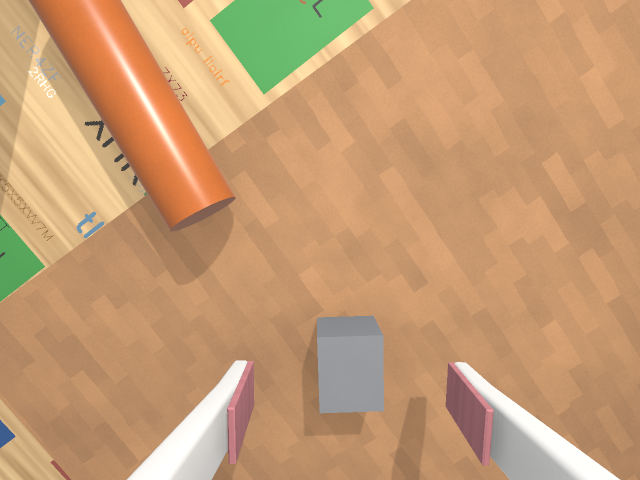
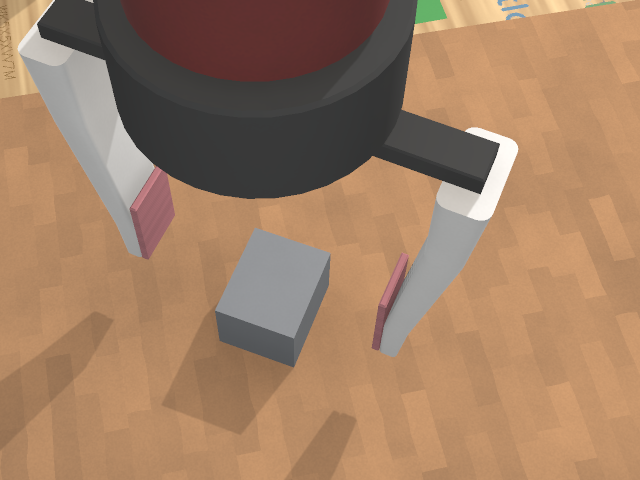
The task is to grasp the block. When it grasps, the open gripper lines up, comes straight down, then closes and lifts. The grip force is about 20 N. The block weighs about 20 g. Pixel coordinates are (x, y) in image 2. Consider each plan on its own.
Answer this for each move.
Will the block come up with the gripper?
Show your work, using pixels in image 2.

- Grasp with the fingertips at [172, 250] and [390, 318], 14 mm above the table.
Way in: clear.
The fingers overlap it by 10 mm from their tips.
Width at the pads: 28 mm
Once gripped, the pads press on it head-on.
Weight: about 20 g
Center of mass: [274, 297], 4 mm horizontally from the middle of where it's gripped
The pads can hold that.
Answer: Yes

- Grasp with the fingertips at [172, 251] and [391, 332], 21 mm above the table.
Way in: clear.
The fingers overlap it by 3 mm from their tips.
Width at the pads: 28 mm
Once gripped, the pads press on it head-on.
Weight: about 20 g
Center of mass: [274, 297], 1 mm horizontally from the middle of where it's gripped
The pads can hold that.
Answer: Yes

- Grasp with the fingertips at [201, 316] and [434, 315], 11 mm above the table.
Way in: clear.
The fingers overlap it by 12 mm from their tips.
Width at the pads: 27 mm
Once gripped, the pads press on it head-on.
Weight: about 20 g
Center of mass: [274, 297], 8 mm horizontally from the middle of where it's gripped
The pads can hold that.
Answer: Yes

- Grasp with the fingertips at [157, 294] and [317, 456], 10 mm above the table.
Way in: clear.
The fingers overlap it by 13 mm from their tips.
They meet a corner or a slope.
That's too steep for friction to hold.
Answer: No

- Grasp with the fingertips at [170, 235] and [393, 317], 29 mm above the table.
Way in: clear.
Between the pads: nothing. They close 6 mm short of it.
Answer: No

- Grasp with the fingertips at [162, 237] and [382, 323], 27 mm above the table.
Way in: clear.
Between the pads: nothing. They close 4 mm short of it.
Answer: No
